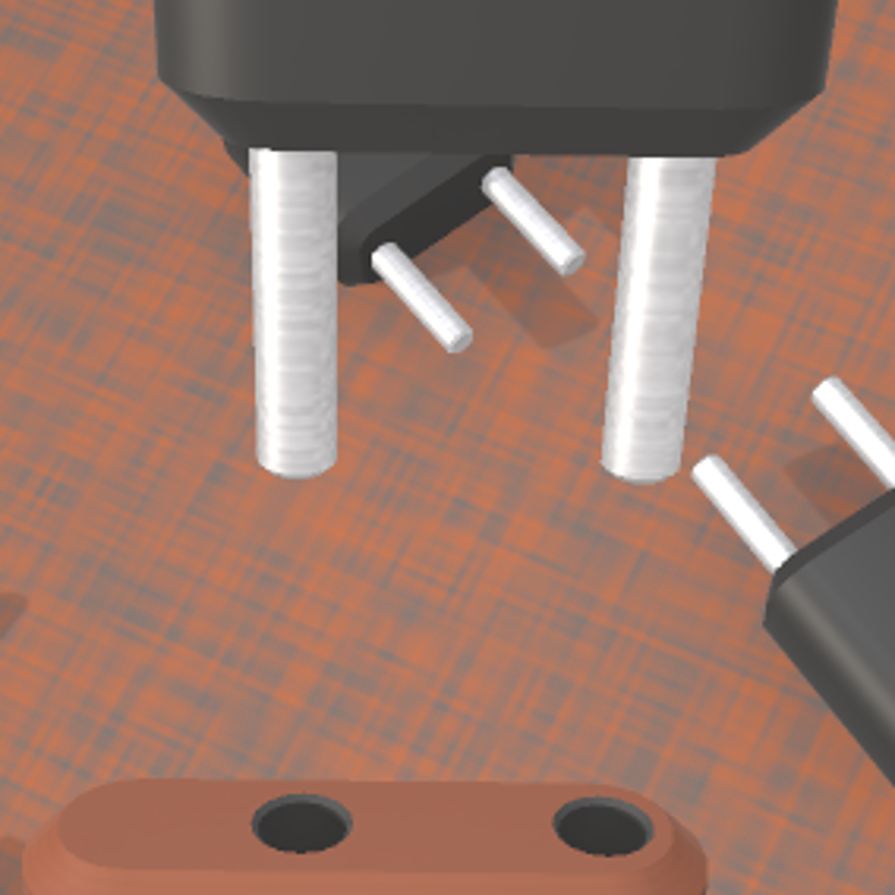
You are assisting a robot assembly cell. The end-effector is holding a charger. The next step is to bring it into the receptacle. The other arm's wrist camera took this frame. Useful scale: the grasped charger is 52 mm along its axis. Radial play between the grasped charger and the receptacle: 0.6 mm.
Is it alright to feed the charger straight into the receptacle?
Yes. It's lined up and straight, so push it straight in.
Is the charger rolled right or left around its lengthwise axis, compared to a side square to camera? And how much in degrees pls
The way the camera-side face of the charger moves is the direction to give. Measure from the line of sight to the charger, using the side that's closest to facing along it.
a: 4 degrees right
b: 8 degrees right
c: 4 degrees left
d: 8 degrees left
a
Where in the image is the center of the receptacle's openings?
[452, 824]
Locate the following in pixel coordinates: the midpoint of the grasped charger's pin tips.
[468, 468]
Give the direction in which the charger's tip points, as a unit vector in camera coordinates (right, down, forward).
[-0.02, 0.83, 0.56]
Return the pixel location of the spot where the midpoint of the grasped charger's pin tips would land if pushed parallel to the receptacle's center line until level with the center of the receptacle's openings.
[452, 821]
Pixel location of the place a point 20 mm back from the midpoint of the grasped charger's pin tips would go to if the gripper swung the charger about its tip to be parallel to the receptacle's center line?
[485, 92]
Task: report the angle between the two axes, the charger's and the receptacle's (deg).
0 degrees
